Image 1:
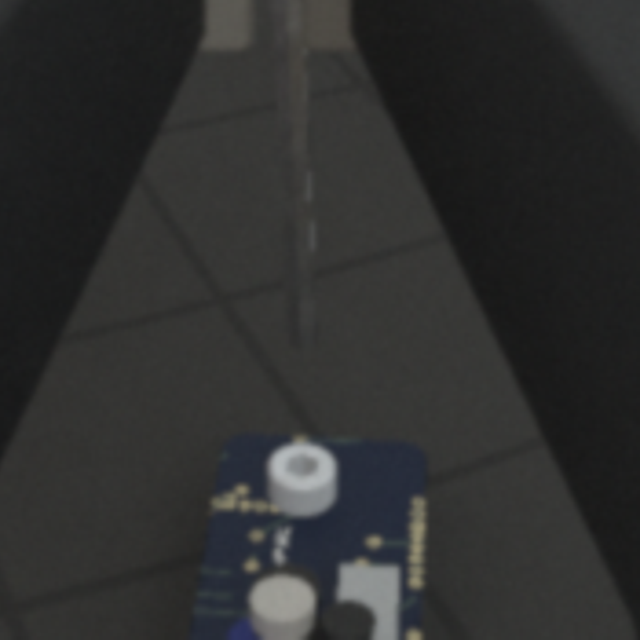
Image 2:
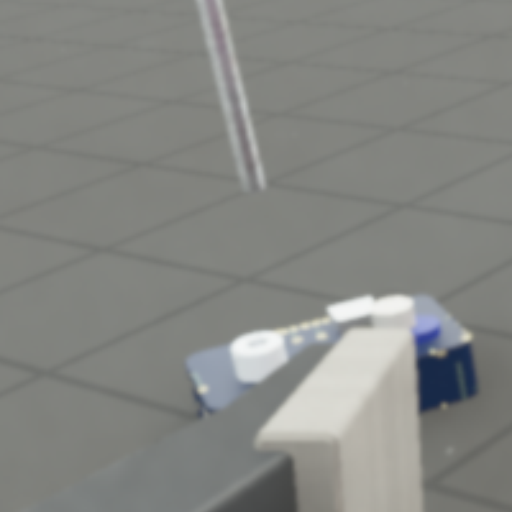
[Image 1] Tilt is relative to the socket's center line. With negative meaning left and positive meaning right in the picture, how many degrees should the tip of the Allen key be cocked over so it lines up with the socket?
-2°
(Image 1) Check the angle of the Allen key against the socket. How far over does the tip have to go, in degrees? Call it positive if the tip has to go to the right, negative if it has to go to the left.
-2°
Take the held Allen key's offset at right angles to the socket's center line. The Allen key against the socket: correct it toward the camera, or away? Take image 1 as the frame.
away
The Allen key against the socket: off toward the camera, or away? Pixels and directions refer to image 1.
toward the camera
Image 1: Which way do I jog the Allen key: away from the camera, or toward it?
away
